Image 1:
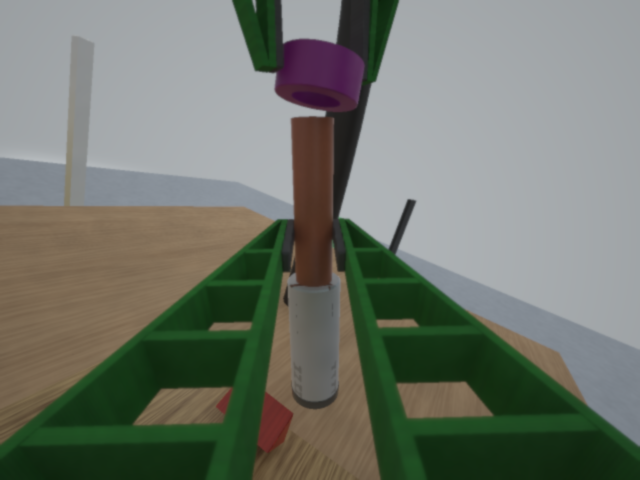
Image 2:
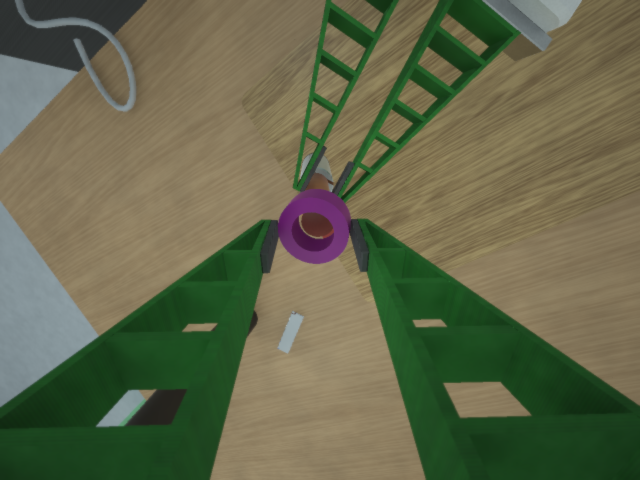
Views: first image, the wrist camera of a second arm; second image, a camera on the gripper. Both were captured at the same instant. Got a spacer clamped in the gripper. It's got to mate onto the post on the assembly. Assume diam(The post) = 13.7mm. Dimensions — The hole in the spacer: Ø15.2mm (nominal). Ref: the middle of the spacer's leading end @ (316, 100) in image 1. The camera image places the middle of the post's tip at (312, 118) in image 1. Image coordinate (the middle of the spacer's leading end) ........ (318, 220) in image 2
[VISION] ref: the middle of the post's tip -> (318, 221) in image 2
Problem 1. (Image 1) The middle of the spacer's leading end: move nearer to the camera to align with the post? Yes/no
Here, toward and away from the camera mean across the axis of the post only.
No
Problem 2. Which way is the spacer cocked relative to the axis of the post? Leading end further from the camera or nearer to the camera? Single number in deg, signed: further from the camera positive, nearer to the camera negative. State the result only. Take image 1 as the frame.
-5
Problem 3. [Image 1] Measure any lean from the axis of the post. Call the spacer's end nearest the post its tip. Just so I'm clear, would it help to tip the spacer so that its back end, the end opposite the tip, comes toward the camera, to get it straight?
Yes
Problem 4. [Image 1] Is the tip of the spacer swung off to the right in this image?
No.
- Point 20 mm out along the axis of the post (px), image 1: (311, 45)
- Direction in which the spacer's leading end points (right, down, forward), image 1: [-0.16, 0.96, 0.21]
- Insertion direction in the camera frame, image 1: [0.00, 0.95, 0.30]
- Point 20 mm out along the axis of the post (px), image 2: (319, 244)
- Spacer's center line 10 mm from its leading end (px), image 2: (313, 231)
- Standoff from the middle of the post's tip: 0.50 cm
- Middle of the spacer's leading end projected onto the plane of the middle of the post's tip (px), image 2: (317, 216)
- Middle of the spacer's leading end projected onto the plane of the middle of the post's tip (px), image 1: (316, 117)
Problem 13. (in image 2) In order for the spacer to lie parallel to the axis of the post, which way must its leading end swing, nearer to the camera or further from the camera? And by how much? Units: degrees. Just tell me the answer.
0°
